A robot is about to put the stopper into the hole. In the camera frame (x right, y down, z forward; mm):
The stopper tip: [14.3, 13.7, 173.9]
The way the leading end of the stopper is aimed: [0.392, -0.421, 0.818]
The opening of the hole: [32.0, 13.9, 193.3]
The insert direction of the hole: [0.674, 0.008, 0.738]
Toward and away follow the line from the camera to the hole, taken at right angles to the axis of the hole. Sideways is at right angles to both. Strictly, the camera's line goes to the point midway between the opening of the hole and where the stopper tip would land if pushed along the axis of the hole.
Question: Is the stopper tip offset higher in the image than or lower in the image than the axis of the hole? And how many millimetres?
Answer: 0.0 mm

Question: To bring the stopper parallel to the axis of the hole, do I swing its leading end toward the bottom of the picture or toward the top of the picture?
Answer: Down

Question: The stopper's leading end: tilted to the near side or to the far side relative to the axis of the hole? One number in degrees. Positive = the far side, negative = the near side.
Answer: 14
